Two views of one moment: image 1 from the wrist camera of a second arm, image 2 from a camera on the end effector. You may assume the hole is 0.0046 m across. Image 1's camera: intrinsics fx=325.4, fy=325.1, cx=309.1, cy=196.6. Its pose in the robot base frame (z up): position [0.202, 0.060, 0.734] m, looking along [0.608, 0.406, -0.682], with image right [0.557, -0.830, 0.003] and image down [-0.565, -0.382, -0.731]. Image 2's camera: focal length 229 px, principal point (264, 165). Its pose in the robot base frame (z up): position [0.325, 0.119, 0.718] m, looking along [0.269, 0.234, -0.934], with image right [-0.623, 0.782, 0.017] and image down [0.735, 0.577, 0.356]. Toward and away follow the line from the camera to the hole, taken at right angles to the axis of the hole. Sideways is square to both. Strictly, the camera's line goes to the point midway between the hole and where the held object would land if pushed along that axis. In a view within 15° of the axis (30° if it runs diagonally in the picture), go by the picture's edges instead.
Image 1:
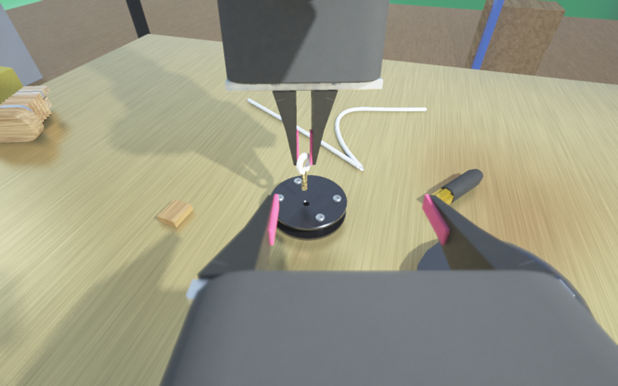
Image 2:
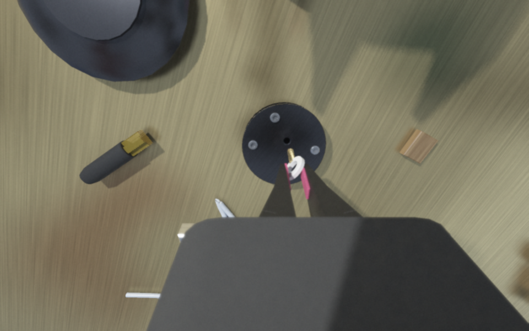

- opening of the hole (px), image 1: (306, 203)
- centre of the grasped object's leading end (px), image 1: (304, 189)
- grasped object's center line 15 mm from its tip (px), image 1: (304, 170)
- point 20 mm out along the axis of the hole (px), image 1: (306, 182)
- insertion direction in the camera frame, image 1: [0.00, 0.73, 0.68]
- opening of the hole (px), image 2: (286, 141)
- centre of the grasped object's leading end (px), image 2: (290, 151)
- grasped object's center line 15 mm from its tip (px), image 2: (292, 162)
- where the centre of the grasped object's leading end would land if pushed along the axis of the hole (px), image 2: (288, 146)
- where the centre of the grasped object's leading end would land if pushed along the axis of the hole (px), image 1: (304, 199)
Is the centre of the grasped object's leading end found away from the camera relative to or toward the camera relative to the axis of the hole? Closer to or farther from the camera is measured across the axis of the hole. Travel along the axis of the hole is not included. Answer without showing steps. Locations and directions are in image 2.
away
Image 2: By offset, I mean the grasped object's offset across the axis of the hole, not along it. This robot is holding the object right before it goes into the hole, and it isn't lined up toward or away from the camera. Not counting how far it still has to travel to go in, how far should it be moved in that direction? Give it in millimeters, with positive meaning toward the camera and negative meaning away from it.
+3.9 mm
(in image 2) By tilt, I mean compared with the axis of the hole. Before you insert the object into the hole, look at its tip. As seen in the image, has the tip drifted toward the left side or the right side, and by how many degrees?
The right side, 5 degrees
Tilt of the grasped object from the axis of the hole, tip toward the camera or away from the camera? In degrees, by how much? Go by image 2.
toward, 9°
